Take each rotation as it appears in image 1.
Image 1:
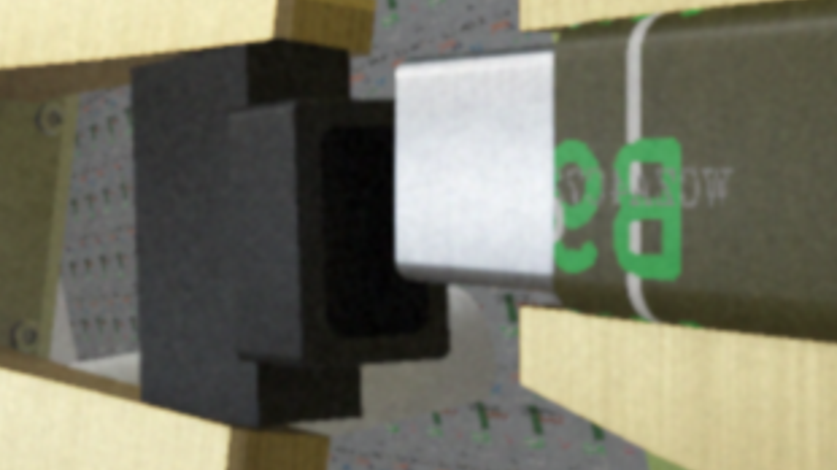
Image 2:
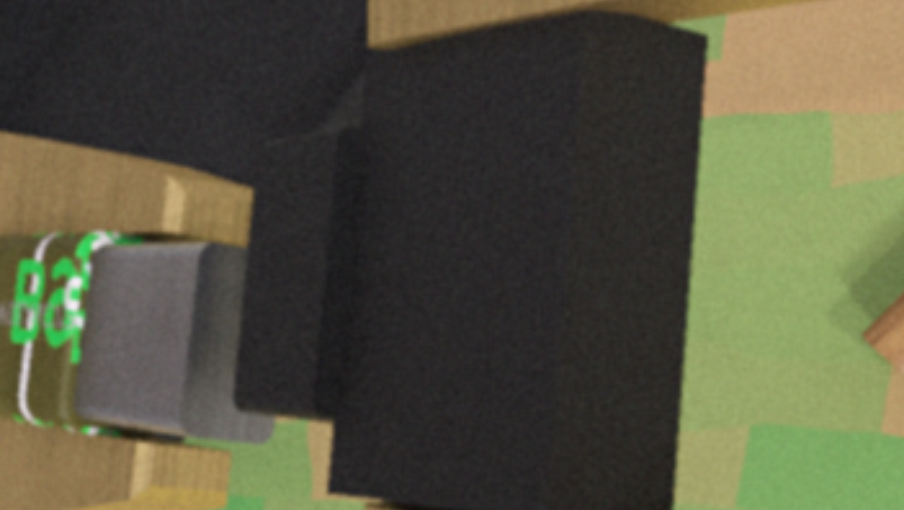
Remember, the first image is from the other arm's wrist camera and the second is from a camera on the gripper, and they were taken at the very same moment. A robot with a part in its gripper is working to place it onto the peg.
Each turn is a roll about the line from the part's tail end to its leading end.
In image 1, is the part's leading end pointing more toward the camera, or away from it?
Toward
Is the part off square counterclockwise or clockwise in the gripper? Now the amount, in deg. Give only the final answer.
Counterclockwise, 7.8°
